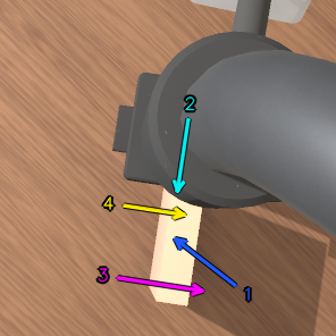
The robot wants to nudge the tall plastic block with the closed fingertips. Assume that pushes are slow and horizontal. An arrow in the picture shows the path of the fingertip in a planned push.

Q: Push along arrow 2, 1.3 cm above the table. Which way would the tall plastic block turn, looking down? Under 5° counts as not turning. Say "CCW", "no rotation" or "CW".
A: no rotation
